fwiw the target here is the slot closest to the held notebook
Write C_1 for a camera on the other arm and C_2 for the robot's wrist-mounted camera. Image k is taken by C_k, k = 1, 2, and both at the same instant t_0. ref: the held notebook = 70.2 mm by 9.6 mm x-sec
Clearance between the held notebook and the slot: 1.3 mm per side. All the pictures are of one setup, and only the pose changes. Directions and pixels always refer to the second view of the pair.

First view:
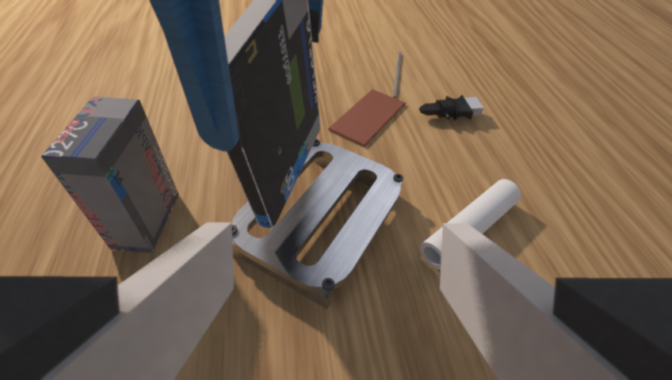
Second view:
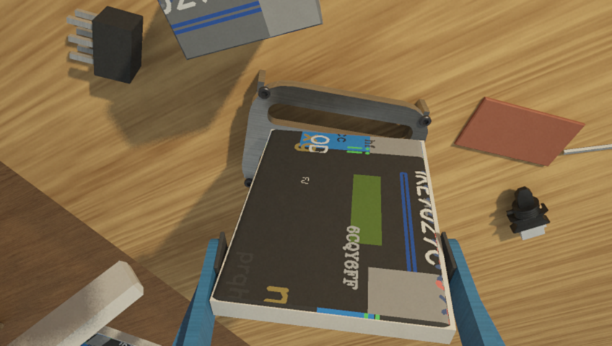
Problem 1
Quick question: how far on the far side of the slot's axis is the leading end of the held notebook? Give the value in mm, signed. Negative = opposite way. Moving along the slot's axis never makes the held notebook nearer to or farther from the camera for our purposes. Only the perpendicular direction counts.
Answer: 0

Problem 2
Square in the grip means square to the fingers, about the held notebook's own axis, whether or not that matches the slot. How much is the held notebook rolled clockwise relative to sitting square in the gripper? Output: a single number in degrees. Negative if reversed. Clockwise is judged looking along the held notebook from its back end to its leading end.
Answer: 0

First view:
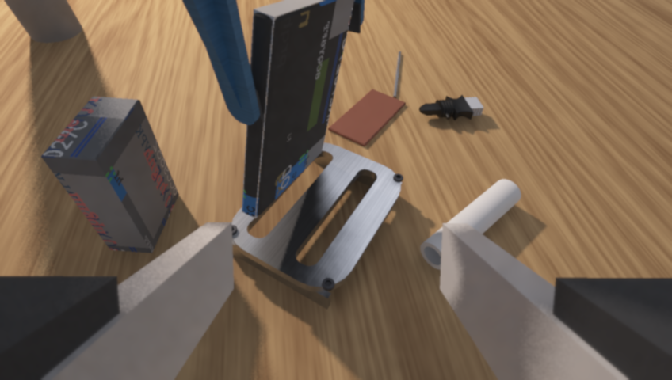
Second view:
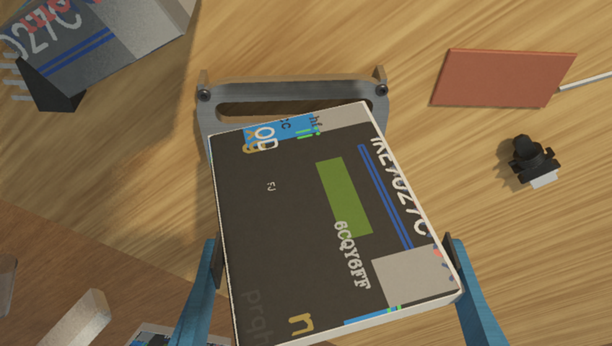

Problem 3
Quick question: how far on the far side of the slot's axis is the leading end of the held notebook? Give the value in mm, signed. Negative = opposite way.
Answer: -2

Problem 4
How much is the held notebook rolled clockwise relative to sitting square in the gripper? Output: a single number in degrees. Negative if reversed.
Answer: -4
